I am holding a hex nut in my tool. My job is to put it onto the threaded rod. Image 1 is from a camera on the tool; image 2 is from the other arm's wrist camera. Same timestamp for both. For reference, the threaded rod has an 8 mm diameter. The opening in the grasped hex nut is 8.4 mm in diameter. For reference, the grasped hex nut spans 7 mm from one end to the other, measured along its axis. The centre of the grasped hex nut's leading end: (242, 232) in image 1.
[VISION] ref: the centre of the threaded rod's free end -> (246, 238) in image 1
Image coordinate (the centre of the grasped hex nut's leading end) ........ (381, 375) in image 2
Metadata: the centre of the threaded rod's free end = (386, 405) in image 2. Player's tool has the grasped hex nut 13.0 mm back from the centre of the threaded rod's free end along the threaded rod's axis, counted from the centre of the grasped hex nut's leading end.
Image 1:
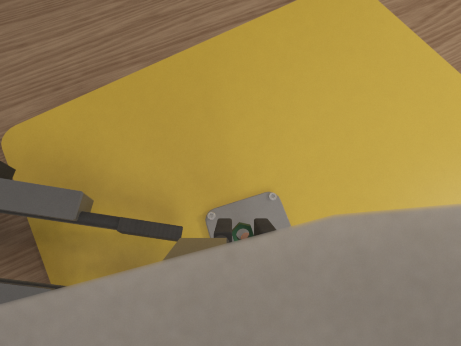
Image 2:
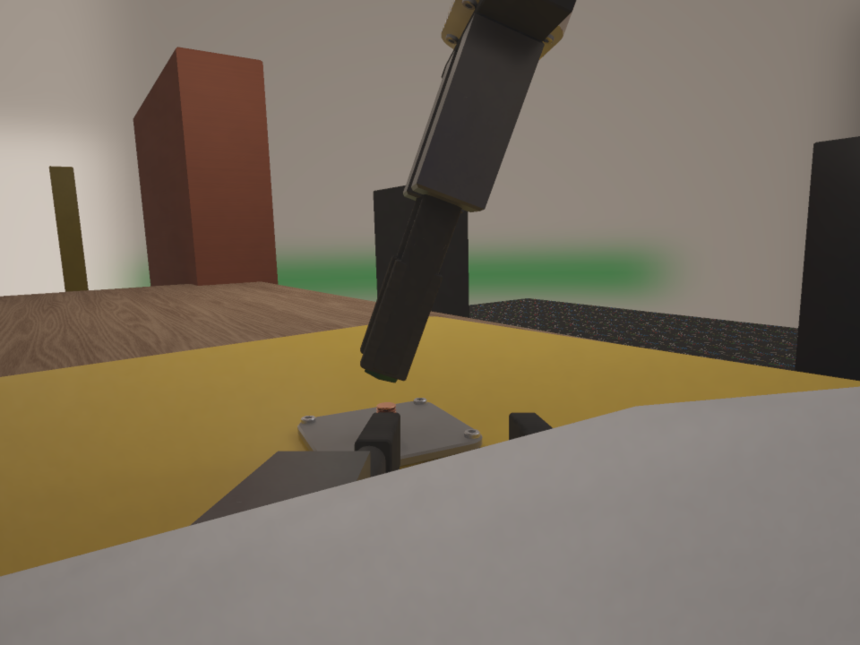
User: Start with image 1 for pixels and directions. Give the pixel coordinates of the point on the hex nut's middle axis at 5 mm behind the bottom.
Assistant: (242, 234)
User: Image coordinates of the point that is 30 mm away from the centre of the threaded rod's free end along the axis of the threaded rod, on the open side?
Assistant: (250, 231)
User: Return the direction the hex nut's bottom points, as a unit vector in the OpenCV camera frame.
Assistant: [0.00, 0.00, 1.00]
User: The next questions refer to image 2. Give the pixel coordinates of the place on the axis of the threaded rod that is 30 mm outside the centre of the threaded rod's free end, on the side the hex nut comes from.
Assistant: (383, 330)
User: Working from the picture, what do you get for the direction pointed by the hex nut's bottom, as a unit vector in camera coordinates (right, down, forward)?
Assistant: [-0.34, 0.93, 0.12]
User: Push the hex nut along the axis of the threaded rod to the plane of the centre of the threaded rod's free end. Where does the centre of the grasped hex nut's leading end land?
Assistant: (382, 408)
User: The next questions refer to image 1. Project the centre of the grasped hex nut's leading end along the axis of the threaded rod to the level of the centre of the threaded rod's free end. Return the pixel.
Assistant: (241, 235)
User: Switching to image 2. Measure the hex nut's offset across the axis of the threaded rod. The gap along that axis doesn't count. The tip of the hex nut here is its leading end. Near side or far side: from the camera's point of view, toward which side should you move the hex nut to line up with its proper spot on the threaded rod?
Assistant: Far side
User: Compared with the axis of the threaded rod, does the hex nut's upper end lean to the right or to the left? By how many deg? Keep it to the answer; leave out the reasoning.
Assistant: 21° right
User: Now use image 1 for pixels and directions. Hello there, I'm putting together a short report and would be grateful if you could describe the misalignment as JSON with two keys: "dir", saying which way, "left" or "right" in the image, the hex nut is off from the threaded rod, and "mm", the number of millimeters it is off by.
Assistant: {"dir": "left", "mm": 3.7}
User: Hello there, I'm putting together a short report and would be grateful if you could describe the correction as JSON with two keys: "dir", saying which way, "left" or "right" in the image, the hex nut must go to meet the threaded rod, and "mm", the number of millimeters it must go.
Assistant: {"dir": "right", "mm": 3.7}
